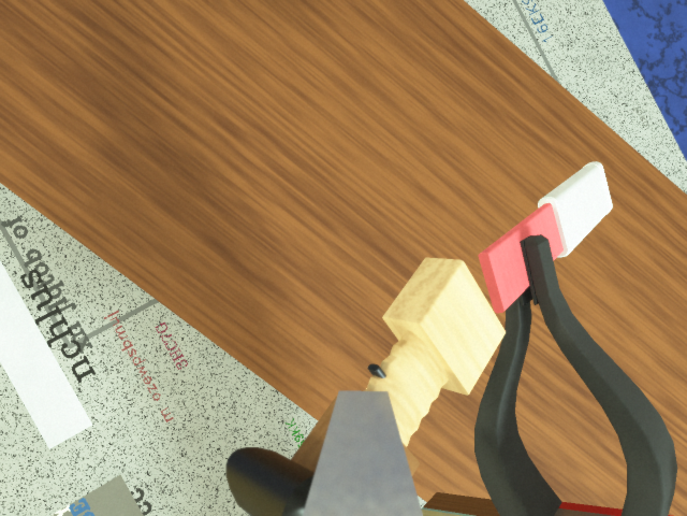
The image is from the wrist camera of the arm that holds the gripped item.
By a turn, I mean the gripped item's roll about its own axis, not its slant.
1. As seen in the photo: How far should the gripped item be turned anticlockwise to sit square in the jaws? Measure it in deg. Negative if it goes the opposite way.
-23.5
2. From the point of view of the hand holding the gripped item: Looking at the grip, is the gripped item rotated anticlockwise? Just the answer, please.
yes
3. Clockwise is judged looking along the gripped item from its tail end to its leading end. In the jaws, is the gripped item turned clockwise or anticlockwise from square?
anticlockwise
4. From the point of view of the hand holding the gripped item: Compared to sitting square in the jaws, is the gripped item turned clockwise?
no
